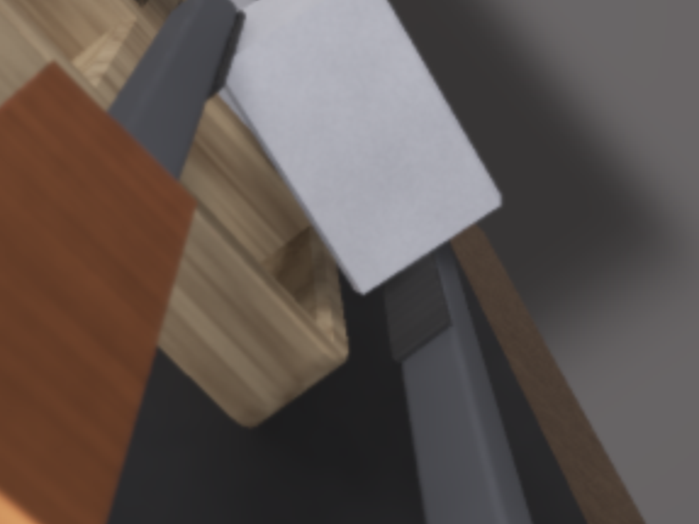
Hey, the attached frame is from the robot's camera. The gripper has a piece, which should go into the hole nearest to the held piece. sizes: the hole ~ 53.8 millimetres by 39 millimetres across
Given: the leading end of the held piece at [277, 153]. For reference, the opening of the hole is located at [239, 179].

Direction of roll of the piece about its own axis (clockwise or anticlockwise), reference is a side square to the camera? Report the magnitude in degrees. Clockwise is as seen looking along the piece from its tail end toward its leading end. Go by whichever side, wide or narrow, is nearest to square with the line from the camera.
anticlockwise, 20 deg
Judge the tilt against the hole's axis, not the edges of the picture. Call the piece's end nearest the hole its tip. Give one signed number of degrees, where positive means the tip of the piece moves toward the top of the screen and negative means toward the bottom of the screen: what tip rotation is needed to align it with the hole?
-5
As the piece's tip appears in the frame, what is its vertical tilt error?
Tip tilted up
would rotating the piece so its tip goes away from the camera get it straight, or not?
yes
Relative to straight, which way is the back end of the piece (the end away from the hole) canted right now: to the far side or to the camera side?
Far side
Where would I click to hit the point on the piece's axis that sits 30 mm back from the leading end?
[402, 74]
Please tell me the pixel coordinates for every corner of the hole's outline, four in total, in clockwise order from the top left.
[164, 52], [315, 220], [326, 327], [135, 123]
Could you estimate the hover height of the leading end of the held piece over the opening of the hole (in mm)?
10 mm
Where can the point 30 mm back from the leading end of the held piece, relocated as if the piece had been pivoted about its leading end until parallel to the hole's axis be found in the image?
[395, 63]
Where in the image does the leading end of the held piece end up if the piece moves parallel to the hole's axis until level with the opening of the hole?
[239, 182]
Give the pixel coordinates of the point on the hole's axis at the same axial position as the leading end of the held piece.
[277, 150]
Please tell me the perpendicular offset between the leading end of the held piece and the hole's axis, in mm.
1 mm
